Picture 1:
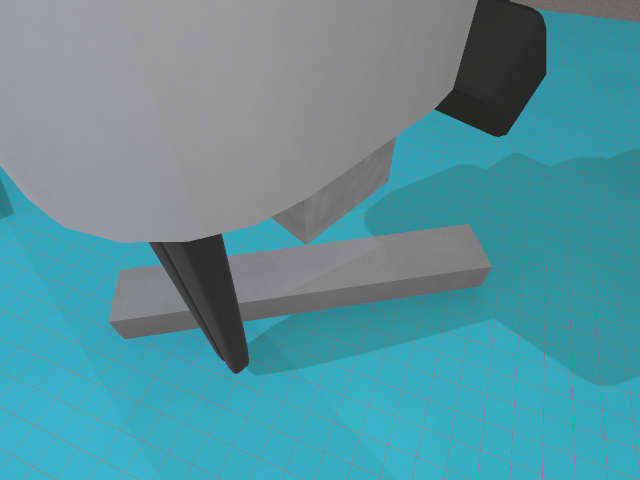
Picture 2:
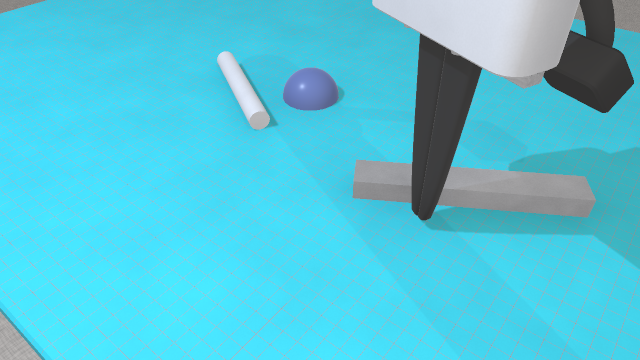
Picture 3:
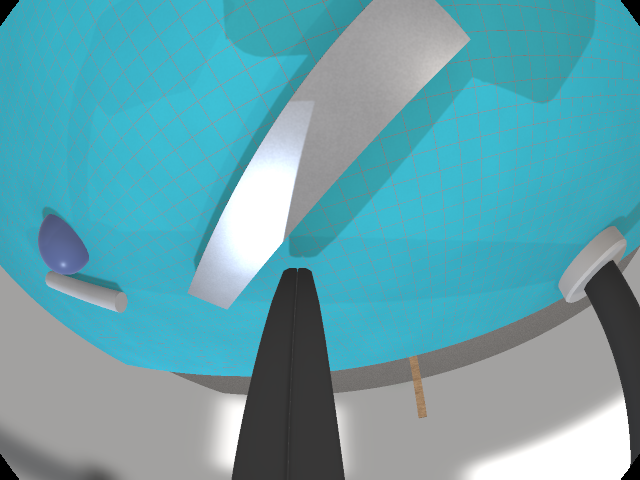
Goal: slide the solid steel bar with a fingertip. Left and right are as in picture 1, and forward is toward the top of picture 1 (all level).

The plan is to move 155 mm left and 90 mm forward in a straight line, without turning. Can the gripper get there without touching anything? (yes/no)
no
